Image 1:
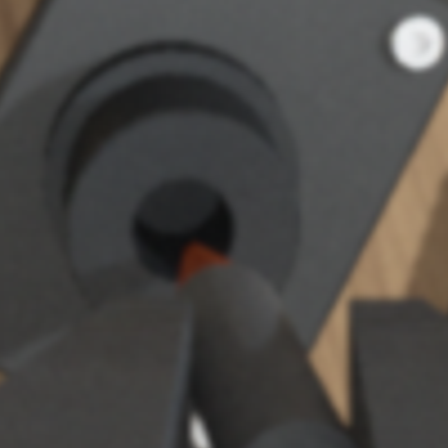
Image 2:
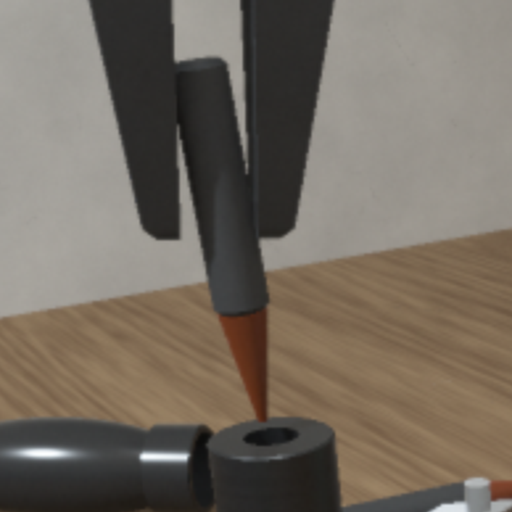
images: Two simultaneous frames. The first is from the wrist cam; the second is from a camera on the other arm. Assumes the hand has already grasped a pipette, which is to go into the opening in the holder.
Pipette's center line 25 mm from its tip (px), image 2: (236, 275)
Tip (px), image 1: (194, 254)
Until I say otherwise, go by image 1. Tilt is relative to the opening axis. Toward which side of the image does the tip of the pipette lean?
Left
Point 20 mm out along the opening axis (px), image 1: (195, 288)
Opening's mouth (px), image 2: (271, 436)
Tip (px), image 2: (263, 421)
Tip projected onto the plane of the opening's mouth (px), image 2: (264, 434)
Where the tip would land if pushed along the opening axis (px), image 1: (193, 247)
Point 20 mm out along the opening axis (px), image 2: (258, 320)
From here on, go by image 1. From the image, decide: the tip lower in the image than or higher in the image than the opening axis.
Lower
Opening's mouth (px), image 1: (183, 230)
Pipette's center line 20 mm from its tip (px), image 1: (224, 321)
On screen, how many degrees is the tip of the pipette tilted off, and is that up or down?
2°, up
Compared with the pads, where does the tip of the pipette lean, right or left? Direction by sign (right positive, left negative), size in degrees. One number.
-9
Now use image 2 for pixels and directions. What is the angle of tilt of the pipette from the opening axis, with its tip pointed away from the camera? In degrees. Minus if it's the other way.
-1
